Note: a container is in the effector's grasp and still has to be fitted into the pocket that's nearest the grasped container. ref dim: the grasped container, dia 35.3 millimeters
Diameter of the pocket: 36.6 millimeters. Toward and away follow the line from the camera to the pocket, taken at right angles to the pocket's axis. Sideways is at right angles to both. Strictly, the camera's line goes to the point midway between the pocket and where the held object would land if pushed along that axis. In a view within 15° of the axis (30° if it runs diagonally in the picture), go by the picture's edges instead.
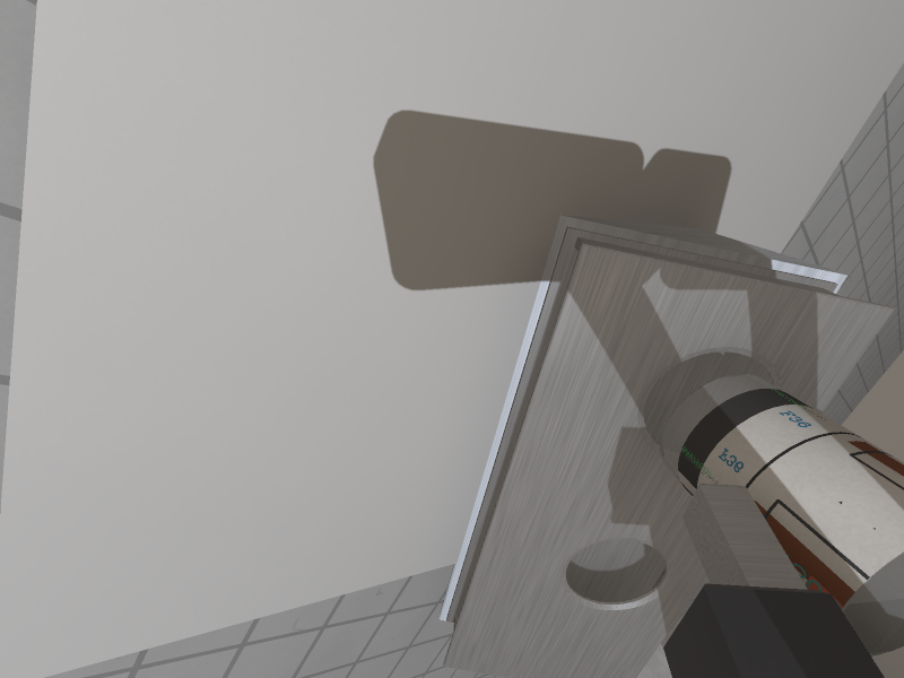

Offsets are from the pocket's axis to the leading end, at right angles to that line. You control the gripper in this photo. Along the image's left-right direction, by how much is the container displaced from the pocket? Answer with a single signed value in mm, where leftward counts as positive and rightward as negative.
+2.1 mm
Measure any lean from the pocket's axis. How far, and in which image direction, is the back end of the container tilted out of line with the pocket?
11° to the right
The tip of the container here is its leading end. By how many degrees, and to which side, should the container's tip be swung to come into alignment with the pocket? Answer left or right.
11 degrees, right
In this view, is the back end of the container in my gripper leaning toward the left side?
No
